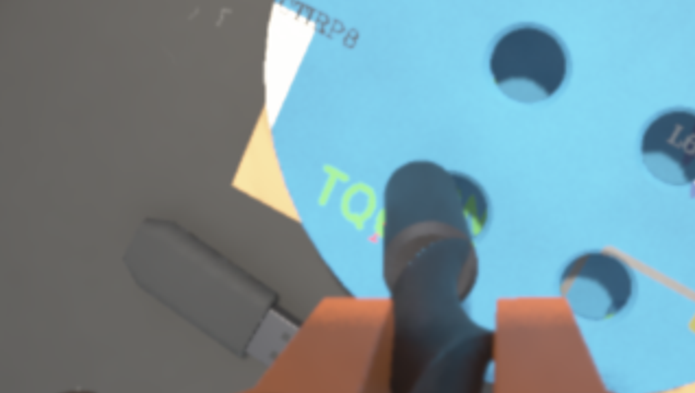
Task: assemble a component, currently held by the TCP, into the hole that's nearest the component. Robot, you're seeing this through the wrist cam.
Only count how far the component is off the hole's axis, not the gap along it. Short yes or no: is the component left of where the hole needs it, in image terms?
Yes
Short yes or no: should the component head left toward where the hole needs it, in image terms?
No
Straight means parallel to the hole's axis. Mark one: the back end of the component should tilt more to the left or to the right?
left
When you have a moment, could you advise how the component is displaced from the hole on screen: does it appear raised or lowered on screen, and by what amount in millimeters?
Raised, 3.8 mm
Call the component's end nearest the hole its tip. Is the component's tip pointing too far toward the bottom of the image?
Yes
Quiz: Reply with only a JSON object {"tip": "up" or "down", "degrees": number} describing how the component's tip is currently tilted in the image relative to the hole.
{"tip": "down", "degrees": 2}
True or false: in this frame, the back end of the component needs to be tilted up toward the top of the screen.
False
